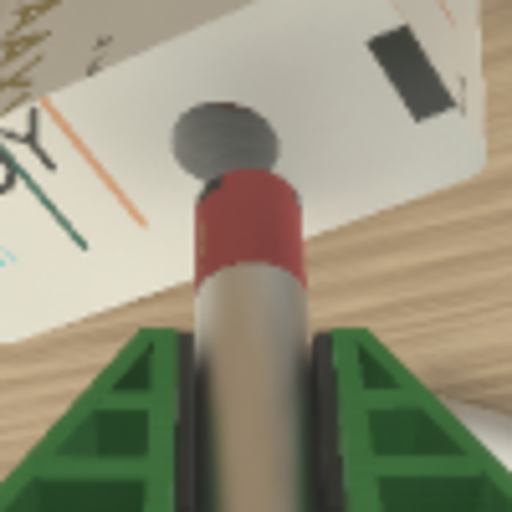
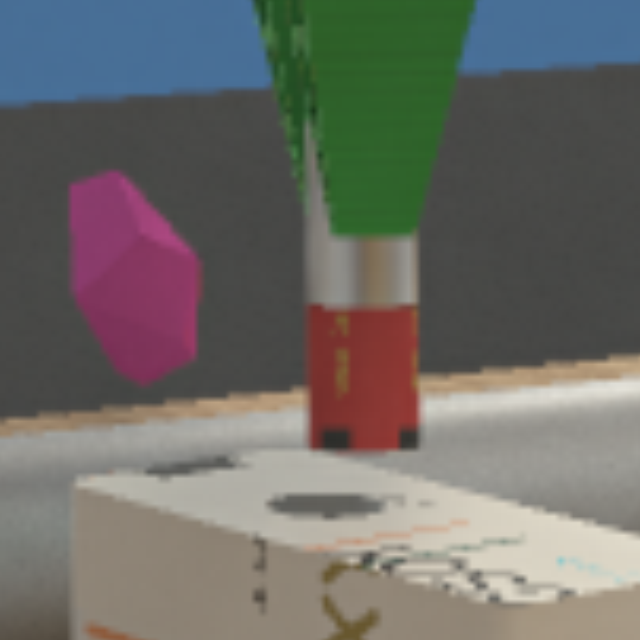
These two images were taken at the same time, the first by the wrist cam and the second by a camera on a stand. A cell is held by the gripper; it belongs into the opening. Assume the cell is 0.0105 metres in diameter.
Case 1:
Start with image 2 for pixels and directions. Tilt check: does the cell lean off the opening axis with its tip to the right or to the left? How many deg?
right, 0.9 deg
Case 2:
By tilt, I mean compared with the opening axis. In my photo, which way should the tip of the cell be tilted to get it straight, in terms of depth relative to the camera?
Away from the camera
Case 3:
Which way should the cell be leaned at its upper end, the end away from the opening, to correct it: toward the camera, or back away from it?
Toward the camera
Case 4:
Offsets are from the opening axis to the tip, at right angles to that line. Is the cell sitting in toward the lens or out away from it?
out
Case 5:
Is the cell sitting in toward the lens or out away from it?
out
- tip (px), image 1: [248, 205]
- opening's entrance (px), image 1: [224, 145]
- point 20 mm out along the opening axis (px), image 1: [198, 285]
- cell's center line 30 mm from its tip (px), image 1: [255, 441]
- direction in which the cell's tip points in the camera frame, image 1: [0.00, -0.64, 0.77]
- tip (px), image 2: [363, 449]
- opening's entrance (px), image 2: [326, 505]
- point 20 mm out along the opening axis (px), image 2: [329, 292]
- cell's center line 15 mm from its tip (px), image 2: [362, 288]
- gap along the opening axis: 4.6 mm
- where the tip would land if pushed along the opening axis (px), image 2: [362, 497]
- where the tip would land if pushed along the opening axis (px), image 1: [252, 176]
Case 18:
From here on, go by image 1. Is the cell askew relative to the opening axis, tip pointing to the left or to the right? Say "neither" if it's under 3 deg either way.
left
